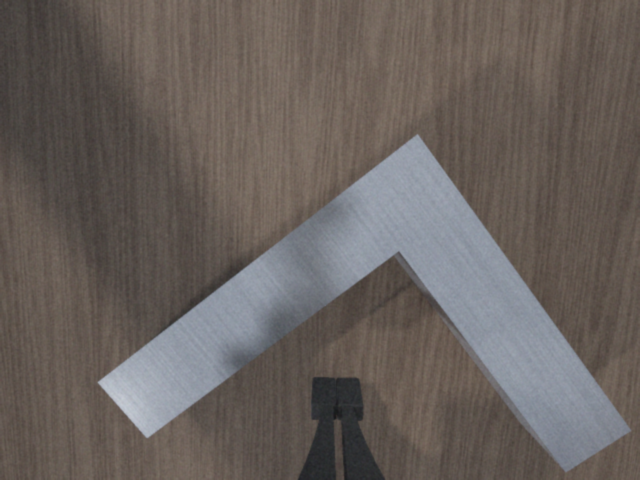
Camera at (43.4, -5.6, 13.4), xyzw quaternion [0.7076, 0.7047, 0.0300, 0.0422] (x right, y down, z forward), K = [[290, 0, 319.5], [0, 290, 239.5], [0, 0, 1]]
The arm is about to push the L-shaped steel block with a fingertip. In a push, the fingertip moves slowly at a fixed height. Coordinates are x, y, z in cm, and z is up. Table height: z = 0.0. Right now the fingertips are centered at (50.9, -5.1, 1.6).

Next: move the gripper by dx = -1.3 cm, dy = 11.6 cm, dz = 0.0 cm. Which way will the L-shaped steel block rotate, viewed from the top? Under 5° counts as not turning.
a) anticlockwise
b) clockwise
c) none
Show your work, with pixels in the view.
The push goes from (335, 384) to (613, 356).
In the view, it goes mostly right.
The center of mass is at (370, 304).
The push's line passes below the center of mass.
Pushing right, below the center of mass, turns it counterclockwise.
Answer: a
